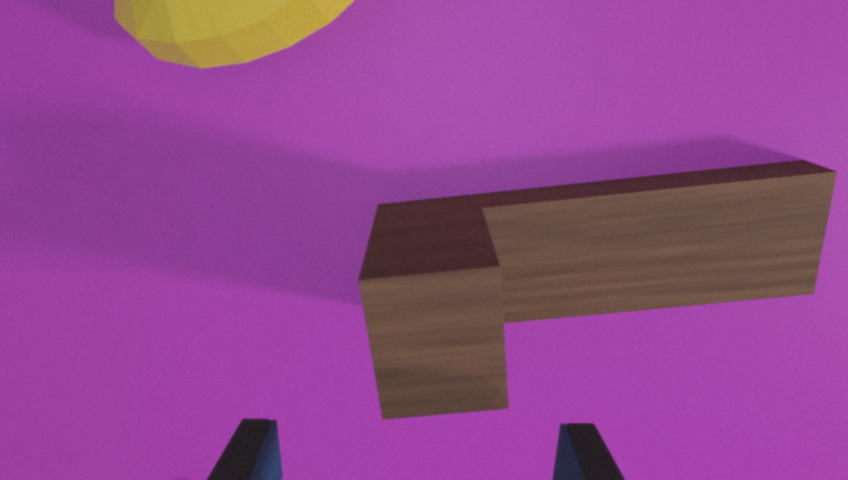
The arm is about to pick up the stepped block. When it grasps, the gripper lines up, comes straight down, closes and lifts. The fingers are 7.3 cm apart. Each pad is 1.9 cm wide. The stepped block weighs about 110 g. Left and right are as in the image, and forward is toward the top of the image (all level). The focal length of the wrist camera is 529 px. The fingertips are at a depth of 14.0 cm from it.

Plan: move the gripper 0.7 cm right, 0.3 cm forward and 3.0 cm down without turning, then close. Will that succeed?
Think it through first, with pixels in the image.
Open fingertips: [326, 370] and [558, 373]
Their height above the table: 4.2 cm
Way in: clear.
The fingers overlap it by 1.9 cm from their tips.
Width at the pads: 3.6 cm
Once gripped, the pads press on it head-on.
Weight: about 110 g
Center of mass: [535, 269], 4.0 cm horizontally from the middle of where it's gripped
The pads can hold that.
Answer: Yes
